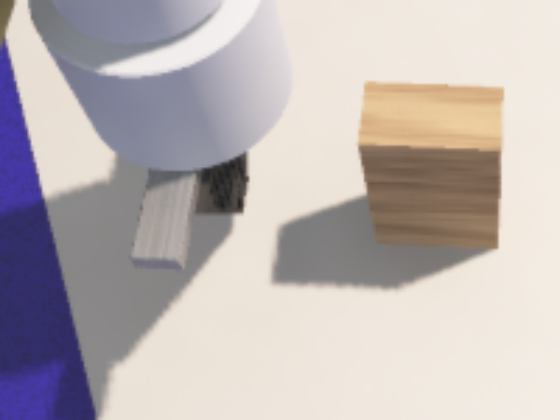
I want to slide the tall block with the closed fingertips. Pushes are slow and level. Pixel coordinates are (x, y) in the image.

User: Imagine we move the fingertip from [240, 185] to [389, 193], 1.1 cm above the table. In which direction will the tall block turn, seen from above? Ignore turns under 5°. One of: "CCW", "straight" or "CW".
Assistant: straight
